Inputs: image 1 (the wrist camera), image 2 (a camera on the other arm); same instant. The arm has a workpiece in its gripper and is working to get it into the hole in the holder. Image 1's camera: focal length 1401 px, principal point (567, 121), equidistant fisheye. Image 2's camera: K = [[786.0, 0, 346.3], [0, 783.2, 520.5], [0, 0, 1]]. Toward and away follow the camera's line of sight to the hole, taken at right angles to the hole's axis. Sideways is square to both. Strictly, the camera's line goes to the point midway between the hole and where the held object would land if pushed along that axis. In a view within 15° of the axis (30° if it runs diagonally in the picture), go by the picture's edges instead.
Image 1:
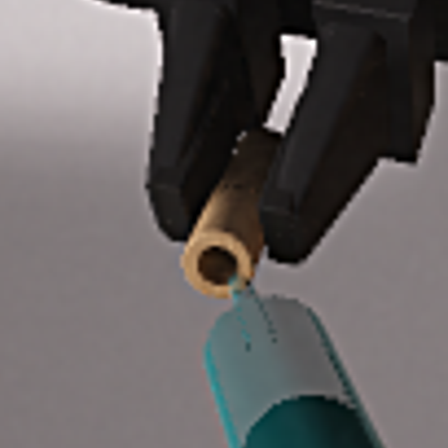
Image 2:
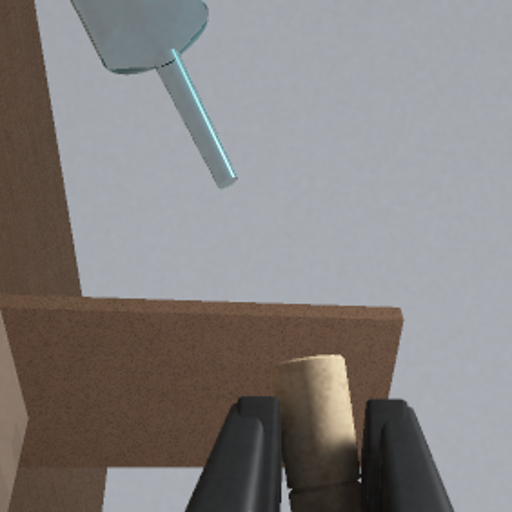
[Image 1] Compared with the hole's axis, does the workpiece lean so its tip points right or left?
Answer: Left
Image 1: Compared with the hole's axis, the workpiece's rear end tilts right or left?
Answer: Right
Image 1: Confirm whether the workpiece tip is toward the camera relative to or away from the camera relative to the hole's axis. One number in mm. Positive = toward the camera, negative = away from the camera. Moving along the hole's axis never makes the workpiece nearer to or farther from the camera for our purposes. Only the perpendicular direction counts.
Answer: 11.6
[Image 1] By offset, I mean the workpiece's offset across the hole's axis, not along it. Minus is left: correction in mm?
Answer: -4.1 mm
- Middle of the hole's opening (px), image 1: (218, 266)
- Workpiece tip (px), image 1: (240, 284)
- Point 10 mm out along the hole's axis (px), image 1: (206, 293)
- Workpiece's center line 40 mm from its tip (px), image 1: (296, 426)
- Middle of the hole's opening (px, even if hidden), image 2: (306, 361)
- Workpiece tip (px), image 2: (228, 183)
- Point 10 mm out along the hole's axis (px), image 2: (297, 297)
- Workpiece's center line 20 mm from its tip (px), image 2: (159, 46)
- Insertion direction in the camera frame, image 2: [0.14, 0.99, 0.09]
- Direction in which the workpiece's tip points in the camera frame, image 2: [0.45, 0.88, 0.13]
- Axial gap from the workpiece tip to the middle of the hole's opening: 24.9 mm
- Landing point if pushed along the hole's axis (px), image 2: (255, 360)
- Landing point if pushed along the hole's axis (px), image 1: (266, 215)
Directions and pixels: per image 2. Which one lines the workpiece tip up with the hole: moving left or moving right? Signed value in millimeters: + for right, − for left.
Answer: 7.6
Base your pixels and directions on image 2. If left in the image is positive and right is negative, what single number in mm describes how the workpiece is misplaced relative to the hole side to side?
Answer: +7.6 mm
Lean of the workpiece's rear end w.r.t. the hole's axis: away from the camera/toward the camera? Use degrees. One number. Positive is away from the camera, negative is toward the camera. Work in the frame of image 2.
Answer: -2
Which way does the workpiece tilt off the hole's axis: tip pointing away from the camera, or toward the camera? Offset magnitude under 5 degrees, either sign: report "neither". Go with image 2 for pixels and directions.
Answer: neither
